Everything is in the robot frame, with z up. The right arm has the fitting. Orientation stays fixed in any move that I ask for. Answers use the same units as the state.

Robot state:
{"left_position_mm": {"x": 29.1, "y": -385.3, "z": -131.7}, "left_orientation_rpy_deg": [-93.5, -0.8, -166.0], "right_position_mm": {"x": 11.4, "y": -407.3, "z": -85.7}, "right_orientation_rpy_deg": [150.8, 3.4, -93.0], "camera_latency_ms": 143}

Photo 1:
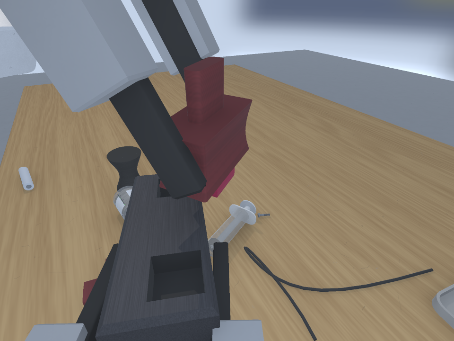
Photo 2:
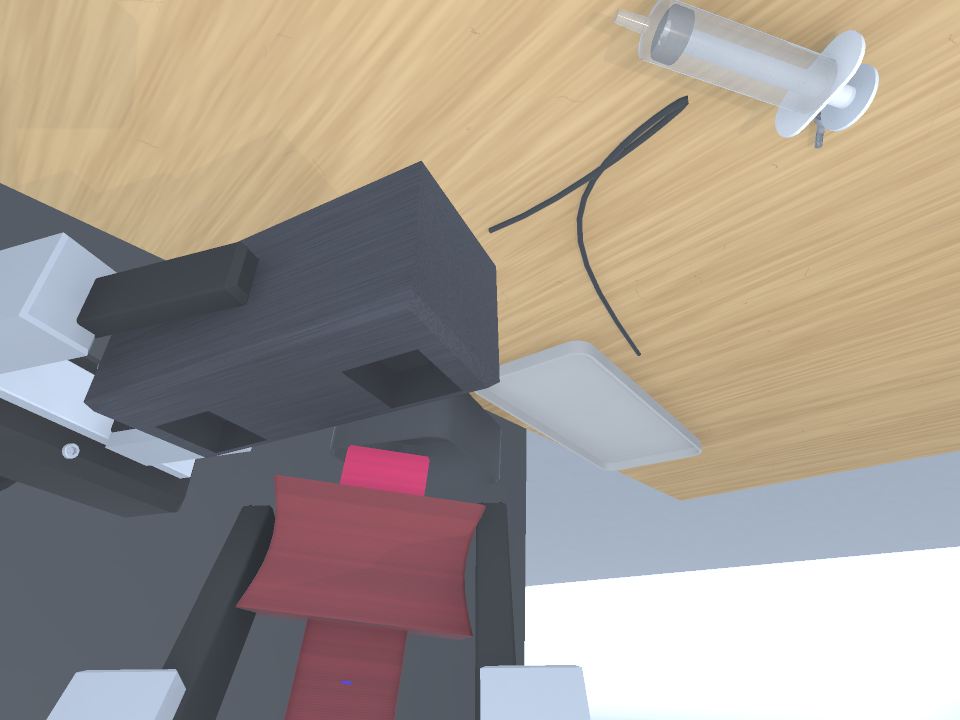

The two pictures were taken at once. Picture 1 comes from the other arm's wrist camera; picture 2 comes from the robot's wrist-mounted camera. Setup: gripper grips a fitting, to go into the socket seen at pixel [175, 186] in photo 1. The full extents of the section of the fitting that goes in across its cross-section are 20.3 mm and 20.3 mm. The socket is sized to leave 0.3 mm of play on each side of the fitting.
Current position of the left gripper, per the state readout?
{"x": 29.1, "y": -385.3, "z": -131.7}
